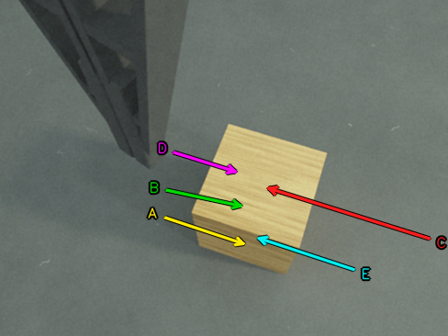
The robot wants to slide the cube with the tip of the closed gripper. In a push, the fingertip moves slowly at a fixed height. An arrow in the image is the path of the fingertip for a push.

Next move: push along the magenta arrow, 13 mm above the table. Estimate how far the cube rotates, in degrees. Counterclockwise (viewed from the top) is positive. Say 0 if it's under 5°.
-24
